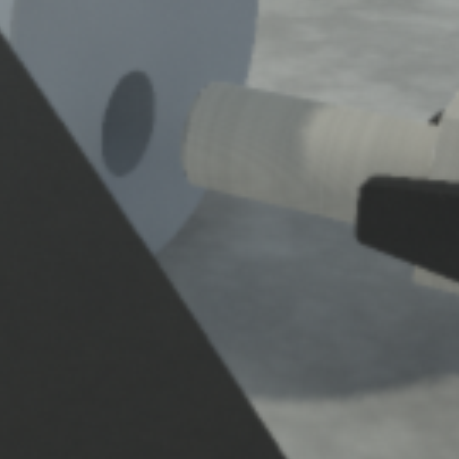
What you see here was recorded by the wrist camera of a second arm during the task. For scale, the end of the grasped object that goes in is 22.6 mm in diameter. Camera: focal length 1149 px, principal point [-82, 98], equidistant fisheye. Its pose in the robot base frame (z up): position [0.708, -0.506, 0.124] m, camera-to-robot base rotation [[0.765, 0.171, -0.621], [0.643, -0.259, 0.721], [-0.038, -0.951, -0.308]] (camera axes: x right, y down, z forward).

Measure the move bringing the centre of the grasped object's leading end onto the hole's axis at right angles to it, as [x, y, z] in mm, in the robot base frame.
[0.0, 0.4, -1.7]
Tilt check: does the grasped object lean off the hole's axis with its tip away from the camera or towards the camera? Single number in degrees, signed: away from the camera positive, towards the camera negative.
-4
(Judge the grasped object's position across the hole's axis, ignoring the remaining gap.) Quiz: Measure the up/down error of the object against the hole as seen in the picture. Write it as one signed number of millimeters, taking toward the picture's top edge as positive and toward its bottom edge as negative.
+1.4 mm
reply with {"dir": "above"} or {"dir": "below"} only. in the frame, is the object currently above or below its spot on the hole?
{"dir": "above"}
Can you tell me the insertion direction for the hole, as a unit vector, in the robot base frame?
[-1.00, 0.00, 0.00]
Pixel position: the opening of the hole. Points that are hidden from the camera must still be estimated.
[129, 123]
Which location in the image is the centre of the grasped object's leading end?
[198, 131]
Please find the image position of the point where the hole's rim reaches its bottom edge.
[118, 176]
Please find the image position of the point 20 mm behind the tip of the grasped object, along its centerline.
[286, 150]
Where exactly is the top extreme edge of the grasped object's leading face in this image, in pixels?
[207, 88]
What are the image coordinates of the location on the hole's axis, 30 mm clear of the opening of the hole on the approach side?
[252, 149]
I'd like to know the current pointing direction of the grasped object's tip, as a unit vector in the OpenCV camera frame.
[-0.81, -0.19, 0.56]
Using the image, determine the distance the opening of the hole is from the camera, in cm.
25.4 cm
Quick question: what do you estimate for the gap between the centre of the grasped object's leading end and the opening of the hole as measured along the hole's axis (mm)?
17.2
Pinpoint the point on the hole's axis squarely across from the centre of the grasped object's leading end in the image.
[198, 138]
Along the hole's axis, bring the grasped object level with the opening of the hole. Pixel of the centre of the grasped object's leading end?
[128, 116]
